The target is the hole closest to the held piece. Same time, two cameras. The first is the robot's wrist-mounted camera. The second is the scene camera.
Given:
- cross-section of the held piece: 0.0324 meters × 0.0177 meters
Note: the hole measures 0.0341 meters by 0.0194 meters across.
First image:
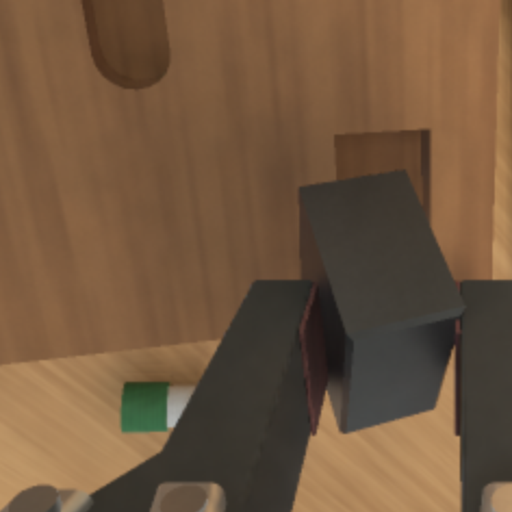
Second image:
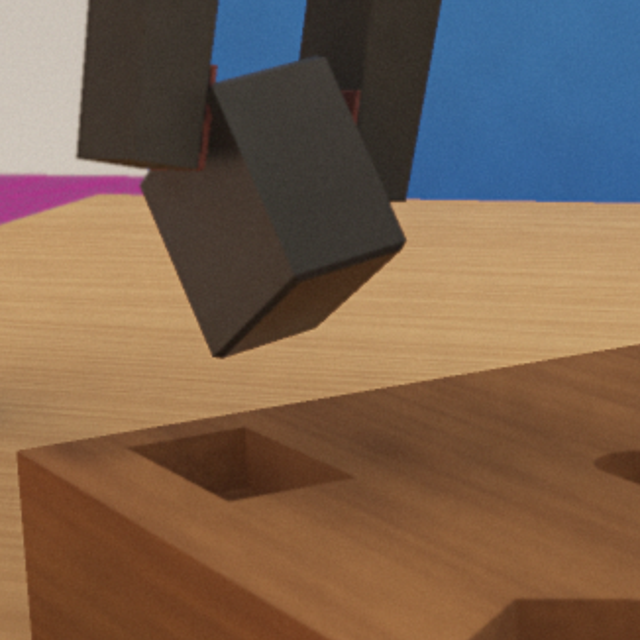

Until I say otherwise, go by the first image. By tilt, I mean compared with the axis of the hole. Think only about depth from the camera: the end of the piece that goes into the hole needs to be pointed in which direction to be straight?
Away from the camera
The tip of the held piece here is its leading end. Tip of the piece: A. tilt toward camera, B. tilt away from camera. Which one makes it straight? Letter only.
B
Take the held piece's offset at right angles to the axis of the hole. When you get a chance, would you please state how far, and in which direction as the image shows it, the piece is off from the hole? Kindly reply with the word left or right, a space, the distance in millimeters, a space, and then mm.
left 8.4 mm
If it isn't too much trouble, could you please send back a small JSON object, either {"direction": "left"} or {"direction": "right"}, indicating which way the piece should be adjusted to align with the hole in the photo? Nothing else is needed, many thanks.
{"direction": "right"}
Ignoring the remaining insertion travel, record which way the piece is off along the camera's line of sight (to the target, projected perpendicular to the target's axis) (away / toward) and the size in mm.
Toward, 7.2 mm
